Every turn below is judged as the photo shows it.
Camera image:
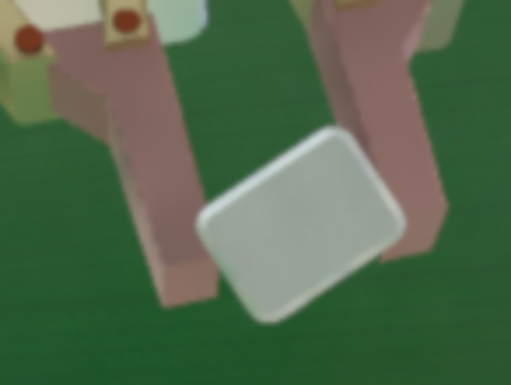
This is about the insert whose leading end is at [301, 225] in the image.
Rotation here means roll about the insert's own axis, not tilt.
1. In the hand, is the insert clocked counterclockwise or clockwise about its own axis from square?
counterclockwise
